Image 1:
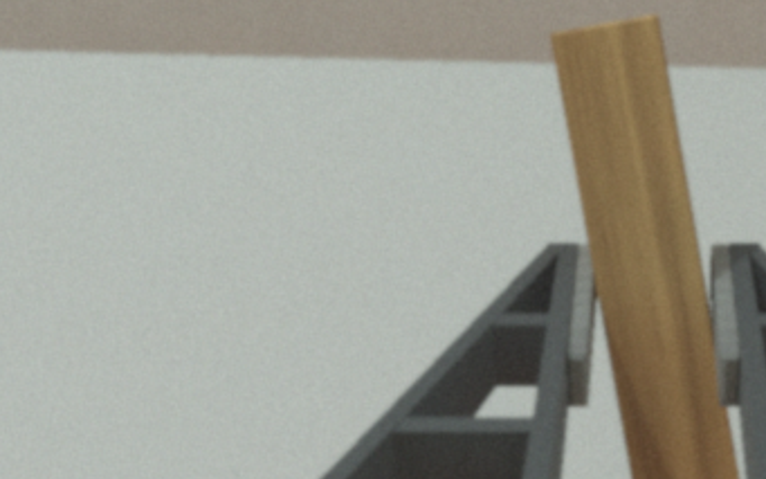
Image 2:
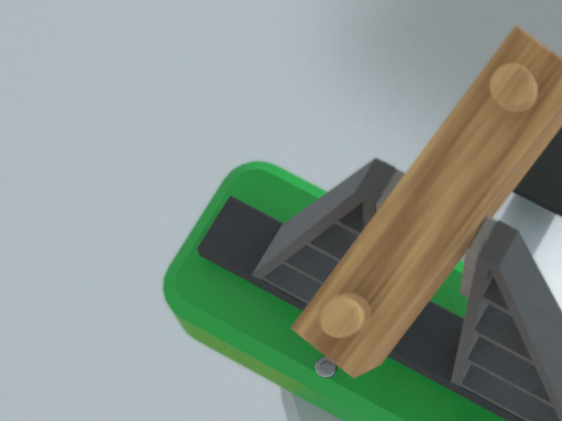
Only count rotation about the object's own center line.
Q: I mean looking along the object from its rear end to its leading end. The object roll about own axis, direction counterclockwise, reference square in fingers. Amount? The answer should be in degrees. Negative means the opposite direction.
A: 10

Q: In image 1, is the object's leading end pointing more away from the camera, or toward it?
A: away

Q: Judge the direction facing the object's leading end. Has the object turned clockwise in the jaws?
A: yes
